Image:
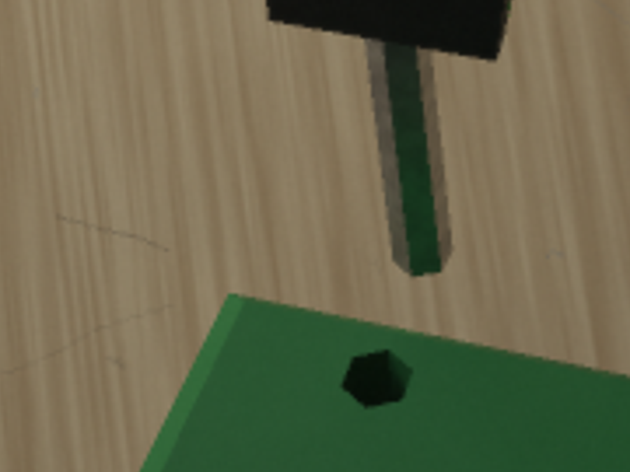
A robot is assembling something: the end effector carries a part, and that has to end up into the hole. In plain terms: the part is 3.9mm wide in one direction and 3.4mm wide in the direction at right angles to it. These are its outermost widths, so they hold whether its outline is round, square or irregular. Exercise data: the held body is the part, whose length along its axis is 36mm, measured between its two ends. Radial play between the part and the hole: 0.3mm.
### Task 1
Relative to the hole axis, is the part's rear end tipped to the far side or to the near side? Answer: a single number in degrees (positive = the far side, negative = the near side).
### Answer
3

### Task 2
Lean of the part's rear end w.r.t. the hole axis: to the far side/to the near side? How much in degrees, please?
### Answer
far side, 3°

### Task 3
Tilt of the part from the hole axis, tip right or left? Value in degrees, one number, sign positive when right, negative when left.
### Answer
3

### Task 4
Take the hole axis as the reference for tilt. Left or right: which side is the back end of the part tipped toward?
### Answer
Left
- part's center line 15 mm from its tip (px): x=401, y=70
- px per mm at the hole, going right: 16.5
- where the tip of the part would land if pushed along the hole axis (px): x=424, y=283

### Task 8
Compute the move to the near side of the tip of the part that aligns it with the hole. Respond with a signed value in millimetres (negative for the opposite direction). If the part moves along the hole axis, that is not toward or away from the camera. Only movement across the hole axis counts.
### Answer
7.2

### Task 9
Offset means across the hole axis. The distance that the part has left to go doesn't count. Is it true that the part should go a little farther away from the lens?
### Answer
No
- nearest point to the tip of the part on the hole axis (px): x=375, y=352
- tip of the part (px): x=423, y=258

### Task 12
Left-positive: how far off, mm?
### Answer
-3.2 mm

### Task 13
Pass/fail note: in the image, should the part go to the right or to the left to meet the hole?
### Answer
To the left
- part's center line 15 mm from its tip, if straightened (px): x=416, y=76

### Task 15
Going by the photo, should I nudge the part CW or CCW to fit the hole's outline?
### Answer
Nudge it 6° CCW.

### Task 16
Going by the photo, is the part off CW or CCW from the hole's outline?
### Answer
It's off 6° CW.
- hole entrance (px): x=377, y=378
